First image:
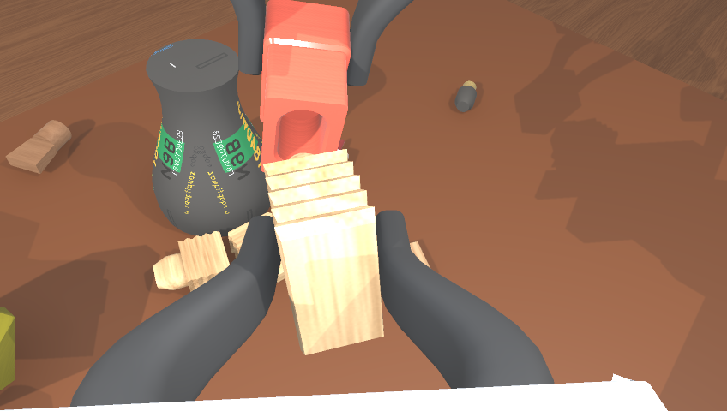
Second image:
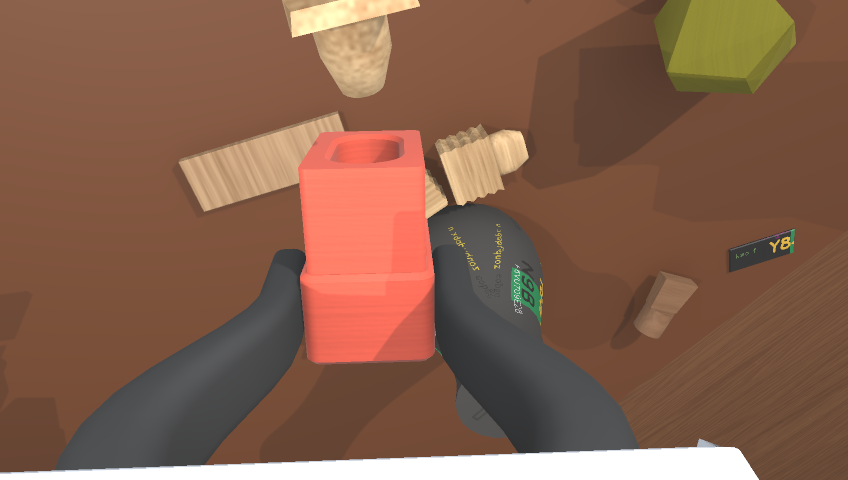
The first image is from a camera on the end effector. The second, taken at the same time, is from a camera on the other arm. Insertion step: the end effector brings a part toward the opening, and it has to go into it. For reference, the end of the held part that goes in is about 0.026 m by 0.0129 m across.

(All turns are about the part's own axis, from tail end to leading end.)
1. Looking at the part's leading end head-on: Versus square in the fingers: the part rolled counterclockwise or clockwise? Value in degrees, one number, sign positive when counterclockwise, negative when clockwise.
-3
